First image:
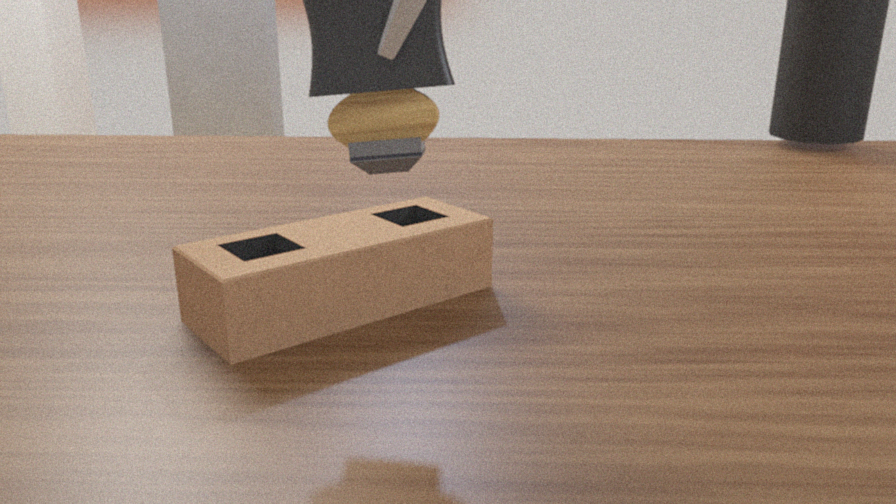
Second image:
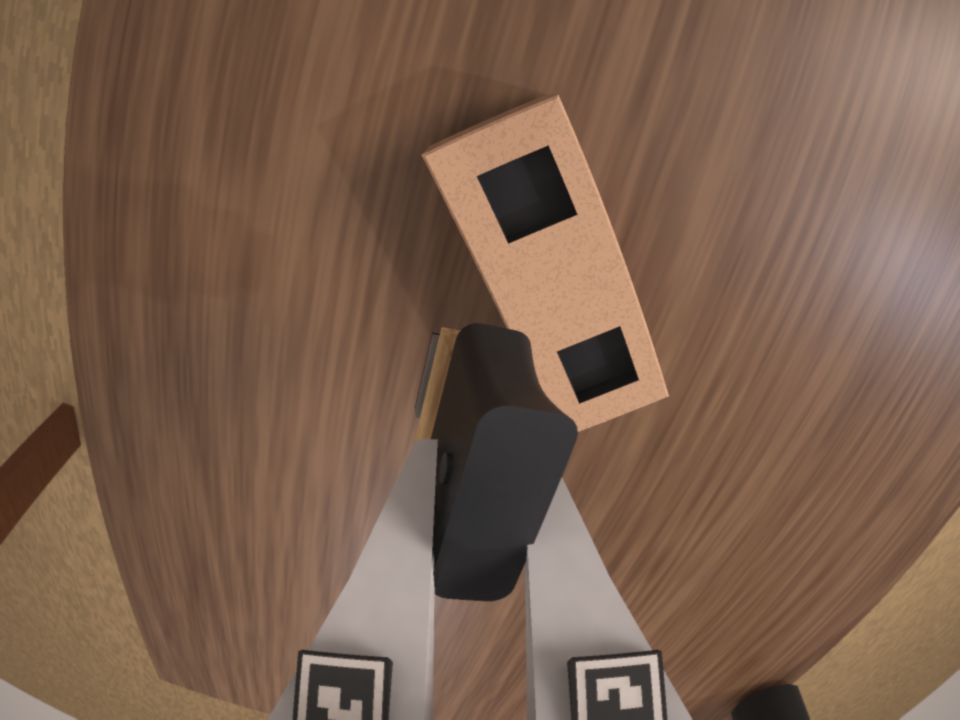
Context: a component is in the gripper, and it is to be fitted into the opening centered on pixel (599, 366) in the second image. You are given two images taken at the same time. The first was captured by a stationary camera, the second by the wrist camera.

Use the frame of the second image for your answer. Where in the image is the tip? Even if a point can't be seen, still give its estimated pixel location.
(462, 369)
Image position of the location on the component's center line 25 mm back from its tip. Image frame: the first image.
(383, 98)
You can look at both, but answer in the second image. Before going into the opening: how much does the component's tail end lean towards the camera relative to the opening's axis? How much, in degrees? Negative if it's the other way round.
1
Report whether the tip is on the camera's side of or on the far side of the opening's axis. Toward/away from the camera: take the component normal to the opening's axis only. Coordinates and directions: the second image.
camera's side
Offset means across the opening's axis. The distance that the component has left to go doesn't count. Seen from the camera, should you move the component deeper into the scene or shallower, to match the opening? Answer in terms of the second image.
Deeper
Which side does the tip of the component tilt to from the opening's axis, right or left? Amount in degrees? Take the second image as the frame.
8° left
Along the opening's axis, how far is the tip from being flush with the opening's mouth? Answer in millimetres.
30.8 mm
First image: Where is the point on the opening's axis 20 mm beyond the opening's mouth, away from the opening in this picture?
(408, 169)
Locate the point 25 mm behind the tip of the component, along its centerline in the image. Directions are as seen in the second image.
(472, 412)
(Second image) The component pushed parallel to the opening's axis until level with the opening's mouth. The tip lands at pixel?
(464, 326)
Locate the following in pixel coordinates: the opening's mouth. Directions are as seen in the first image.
(409, 215)
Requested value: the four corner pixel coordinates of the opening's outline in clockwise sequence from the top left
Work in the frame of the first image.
(369, 213), (415, 204), (450, 216), (402, 227)
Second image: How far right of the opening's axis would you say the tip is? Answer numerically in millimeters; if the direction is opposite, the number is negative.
-44.5
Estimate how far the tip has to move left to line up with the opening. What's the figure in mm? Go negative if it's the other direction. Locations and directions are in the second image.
-44.5
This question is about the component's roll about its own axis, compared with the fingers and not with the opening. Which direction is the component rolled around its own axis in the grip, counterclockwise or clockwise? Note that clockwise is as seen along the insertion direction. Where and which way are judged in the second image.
clockwise
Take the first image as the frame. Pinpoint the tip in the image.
(390, 171)
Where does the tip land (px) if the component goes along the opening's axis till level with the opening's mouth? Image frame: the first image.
(392, 254)
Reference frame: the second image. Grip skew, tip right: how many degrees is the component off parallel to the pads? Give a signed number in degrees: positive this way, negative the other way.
-8
